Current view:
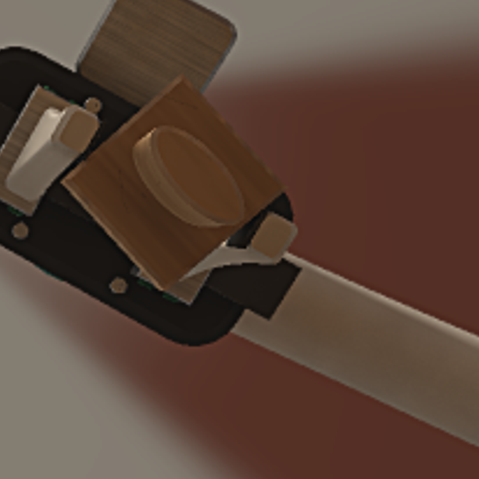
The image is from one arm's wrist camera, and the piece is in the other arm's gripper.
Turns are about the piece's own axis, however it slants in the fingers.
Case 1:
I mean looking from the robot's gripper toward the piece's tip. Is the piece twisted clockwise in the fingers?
No
